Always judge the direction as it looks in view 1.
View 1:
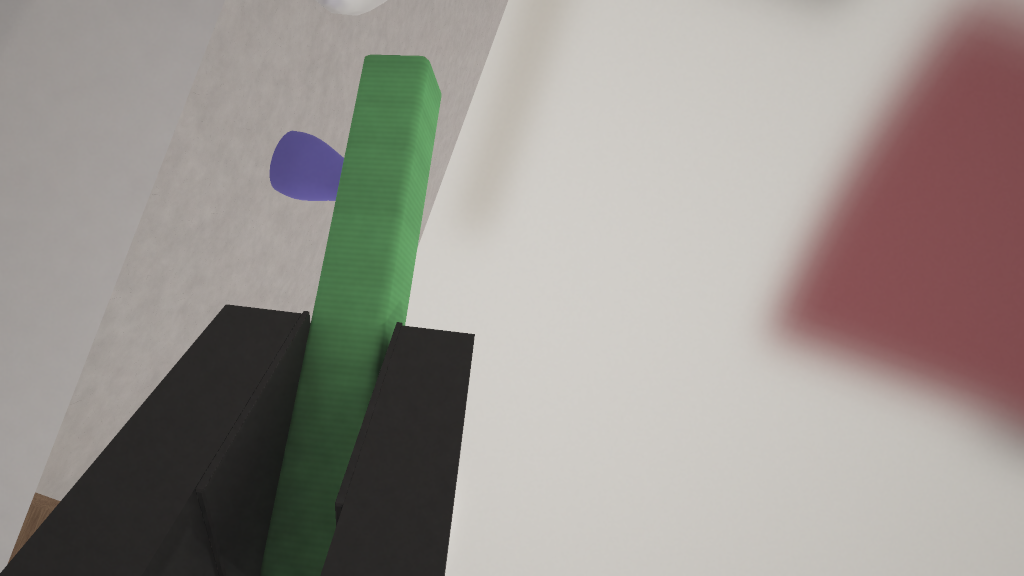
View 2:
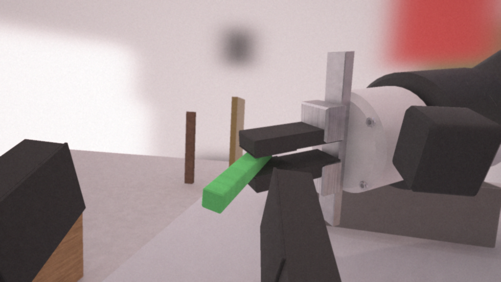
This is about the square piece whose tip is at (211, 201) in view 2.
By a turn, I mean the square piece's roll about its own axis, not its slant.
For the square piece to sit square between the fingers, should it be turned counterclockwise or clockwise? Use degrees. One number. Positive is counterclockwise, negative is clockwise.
-10
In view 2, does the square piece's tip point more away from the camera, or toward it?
Toward
